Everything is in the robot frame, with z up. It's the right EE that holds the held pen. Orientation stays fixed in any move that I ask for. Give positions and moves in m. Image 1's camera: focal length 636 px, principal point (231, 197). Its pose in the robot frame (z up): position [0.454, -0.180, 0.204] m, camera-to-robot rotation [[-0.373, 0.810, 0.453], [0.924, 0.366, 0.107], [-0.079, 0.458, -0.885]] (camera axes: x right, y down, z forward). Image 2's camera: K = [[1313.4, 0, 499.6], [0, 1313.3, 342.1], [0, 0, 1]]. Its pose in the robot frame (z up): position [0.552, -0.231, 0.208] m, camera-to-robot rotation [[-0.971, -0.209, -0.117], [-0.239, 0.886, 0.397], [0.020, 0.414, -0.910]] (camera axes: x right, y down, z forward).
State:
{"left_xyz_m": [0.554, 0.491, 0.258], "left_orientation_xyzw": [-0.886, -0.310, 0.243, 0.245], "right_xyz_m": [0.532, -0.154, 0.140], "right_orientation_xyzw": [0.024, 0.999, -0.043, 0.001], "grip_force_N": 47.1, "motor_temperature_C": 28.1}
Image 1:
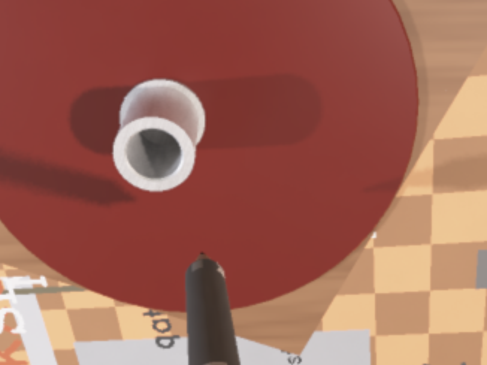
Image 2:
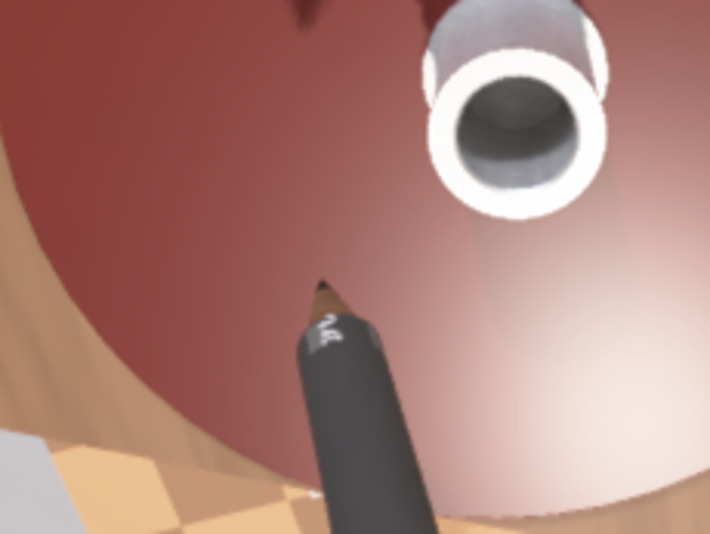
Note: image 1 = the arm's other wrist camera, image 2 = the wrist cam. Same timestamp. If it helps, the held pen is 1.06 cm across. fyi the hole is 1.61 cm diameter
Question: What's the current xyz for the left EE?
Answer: [0.554, 0.491, 0.258]
